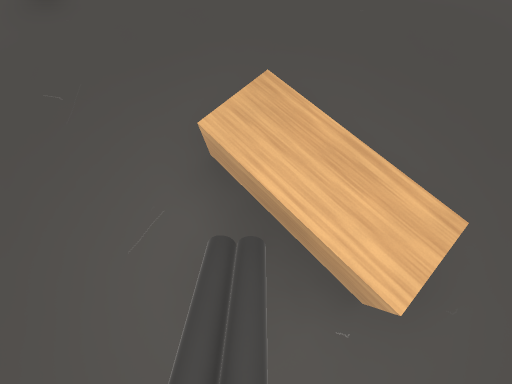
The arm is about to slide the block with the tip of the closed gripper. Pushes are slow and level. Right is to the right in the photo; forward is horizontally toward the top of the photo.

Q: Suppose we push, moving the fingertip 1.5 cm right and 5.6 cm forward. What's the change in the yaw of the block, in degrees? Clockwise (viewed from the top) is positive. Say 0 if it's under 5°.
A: 28

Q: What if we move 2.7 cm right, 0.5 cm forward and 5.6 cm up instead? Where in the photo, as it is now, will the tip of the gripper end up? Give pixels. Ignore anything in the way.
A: (331, 214)
